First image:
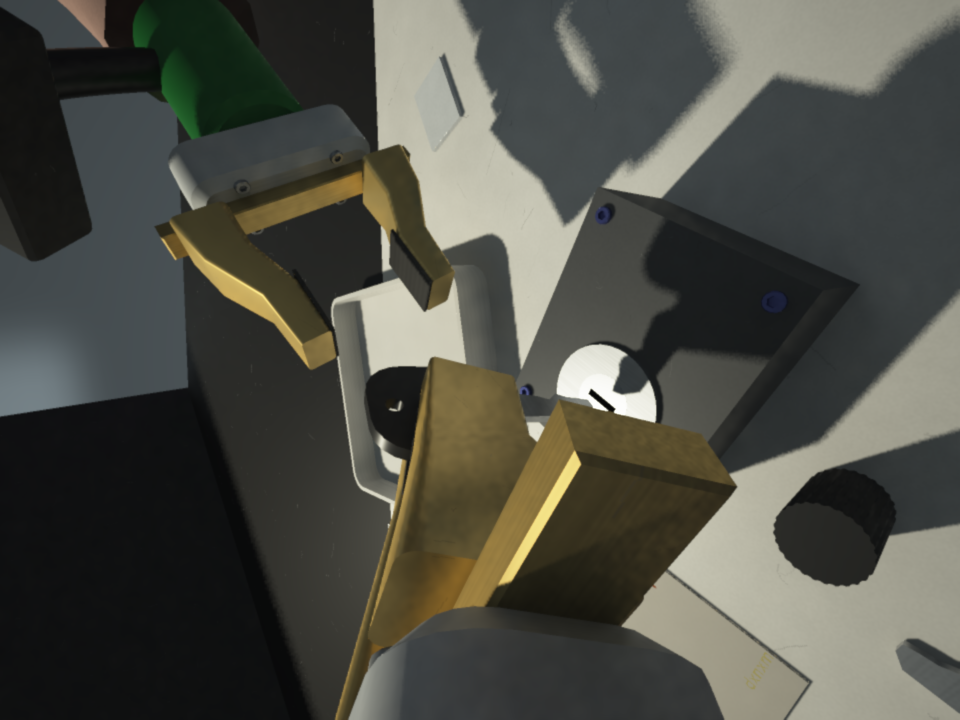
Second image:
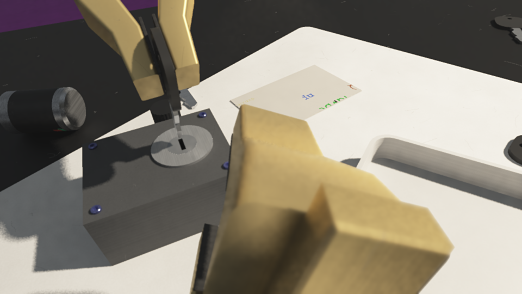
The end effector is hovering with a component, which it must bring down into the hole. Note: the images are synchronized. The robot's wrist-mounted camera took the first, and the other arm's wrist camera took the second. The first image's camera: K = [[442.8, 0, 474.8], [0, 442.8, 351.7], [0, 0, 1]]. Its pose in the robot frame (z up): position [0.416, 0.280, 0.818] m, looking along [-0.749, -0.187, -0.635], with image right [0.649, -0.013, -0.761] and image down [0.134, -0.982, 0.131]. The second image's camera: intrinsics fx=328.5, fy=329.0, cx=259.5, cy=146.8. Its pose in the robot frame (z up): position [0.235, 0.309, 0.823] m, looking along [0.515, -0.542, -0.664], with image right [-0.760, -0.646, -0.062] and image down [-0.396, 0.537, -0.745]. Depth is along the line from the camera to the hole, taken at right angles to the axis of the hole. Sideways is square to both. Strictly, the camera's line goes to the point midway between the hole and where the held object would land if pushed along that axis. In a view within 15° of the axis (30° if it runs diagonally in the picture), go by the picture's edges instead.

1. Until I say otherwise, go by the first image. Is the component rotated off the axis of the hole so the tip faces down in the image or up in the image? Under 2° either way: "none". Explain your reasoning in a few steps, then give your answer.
Tip at (589, 405)
50 mm back along its center line: (402, 409)
If it were straight, that would be at (433, 459)
The difference has a component of 60.4 px up in the image
At about 4.93 px/mm, that's 60.4 / 4.93 = 12.3 mm
Its rear end leans asin(12.3 / 50) = 14° that way, so its tip points down in the image
So: Down
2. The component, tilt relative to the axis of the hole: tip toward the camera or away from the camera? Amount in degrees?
Toward, 12°
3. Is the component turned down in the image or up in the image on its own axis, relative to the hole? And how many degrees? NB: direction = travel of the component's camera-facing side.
0°
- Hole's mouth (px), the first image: (601, 401)
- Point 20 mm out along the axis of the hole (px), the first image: (553, 417)
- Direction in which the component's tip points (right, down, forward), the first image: [0.92, 0.03, 0.40]
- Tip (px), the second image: (179, 135)
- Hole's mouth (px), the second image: (181, 144)
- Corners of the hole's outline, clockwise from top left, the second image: (177, 139), (182, 138), (186, 149), (181, 150)
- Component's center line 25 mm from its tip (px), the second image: (172, 102)
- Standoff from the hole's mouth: 5.7 mm
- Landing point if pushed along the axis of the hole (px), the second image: (181, 144)
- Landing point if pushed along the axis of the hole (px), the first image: (601, 401)
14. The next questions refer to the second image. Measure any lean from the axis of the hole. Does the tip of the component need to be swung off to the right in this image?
Yes.
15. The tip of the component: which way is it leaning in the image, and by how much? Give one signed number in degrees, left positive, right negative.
3°
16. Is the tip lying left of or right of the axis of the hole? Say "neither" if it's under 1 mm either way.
neither
